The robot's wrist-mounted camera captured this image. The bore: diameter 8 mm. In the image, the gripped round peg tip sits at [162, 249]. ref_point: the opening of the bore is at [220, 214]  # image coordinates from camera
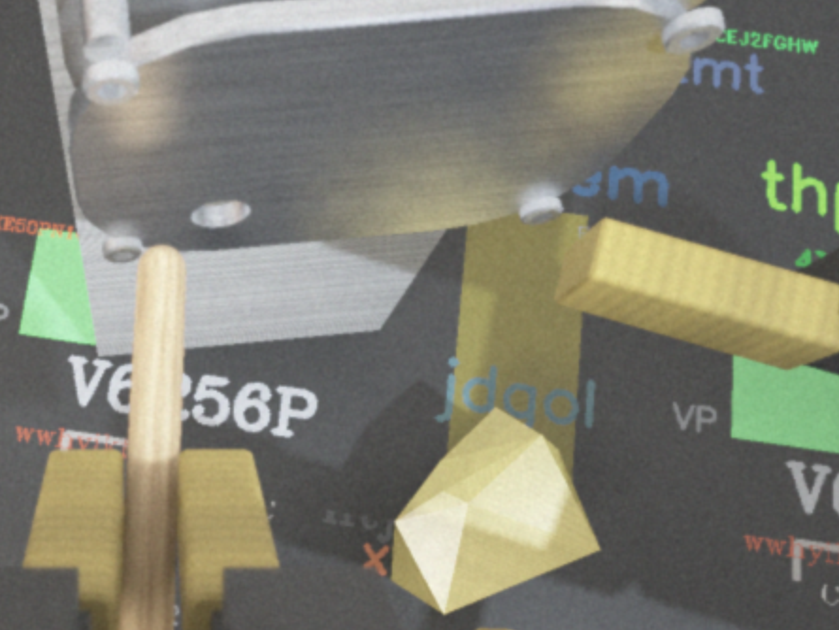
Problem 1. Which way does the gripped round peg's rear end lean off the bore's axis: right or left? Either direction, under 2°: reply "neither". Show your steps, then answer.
Tip at [162, 249]
30 mm back along its center line: [153, 466]
If it were straight, that would be at [187, 473]
The difference has a component of 31.6 px left
At about 8.15 px/mm, that's 31.6 / 8.15 = 3.9 mm
Its rear end leans asin(3.9 / 30) = 7° that way, so its tip points right
So: Left
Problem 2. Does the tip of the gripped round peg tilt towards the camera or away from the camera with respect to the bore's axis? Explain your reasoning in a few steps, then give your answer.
If it were straight, the gripped round peg would be seen about 66° from end-on
It's seen about 59° from end-on
Its rear end leans 66 - 59 = 7° towards the camera, so its tip points away from the camera
So: Away
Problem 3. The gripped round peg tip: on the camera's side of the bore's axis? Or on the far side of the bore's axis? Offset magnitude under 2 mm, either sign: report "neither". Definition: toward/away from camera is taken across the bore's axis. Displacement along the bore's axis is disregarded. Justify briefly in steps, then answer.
Tip at [162, 249], bore at [220, 214]
Gap along the axis ≈ 6.8 mm
Pushed straight in, it lands at [157, 201]
Its miss has a component of 20.6 px towards the camera
Scale that way ≈ 3.29 px/mm
Offset = 20.6 / 3.29 = 6.3 mm
So: Camera's side
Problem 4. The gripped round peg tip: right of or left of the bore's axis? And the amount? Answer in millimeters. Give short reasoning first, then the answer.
Tip at [162, 249], bore at [220, 214]
Gap along the axis ≈ 6.8 mm
Pushed straight in, it lands at [157, 201]
Its miss has a component of 61.1 px left
Scale that way ≈ 7.42 px/mm
Offset = 61.1 / 7.42 = 8.2 mm
So: 8.2 mm left
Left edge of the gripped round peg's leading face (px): [151, 249]
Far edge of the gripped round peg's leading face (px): [163, 255]
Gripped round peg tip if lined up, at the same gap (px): [226, 260]
